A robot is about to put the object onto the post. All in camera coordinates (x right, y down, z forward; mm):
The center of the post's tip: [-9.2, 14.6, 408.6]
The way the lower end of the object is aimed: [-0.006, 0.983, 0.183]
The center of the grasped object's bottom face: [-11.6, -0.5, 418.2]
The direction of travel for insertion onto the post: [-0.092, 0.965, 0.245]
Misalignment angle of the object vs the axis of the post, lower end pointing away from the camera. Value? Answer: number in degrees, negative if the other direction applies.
-3.7
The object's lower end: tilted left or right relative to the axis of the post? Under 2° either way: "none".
right
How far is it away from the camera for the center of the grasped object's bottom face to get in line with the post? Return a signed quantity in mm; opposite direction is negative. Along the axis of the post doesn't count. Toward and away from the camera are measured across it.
-13.0
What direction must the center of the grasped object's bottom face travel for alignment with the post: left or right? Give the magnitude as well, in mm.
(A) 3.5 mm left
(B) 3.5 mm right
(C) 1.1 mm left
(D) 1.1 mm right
B
